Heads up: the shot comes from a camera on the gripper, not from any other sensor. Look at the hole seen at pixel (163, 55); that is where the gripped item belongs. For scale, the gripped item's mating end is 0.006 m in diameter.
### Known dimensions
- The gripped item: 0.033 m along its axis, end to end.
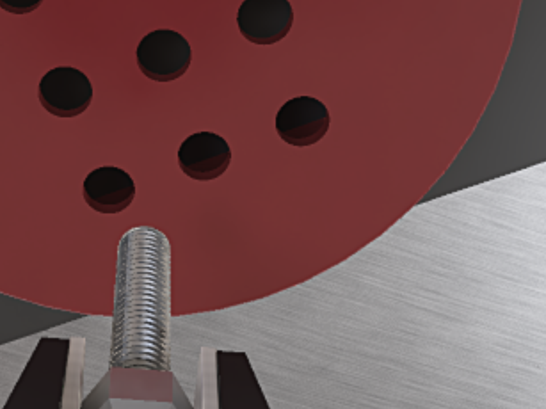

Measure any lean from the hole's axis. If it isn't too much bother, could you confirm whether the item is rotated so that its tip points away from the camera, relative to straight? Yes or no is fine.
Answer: No
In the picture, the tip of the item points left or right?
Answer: right
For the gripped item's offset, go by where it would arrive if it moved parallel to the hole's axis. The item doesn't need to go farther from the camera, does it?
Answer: No, it doesn't.
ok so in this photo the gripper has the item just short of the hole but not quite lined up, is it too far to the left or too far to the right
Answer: too far to the left
